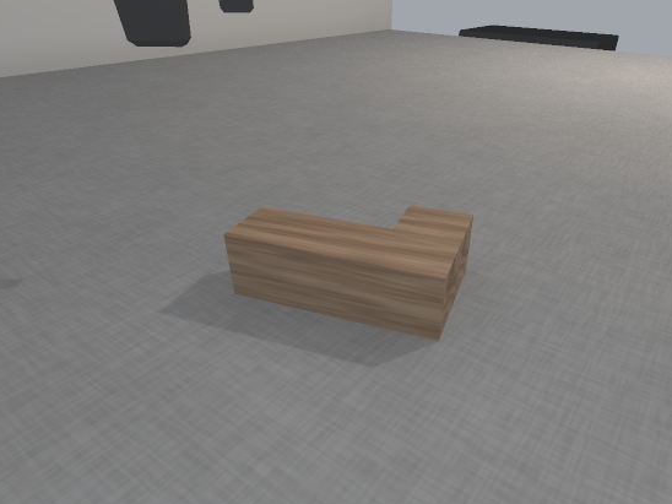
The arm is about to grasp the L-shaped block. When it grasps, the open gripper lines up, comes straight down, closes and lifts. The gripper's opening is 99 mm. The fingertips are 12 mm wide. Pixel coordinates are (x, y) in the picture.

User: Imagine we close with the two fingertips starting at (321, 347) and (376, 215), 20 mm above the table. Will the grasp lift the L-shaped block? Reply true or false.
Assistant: true
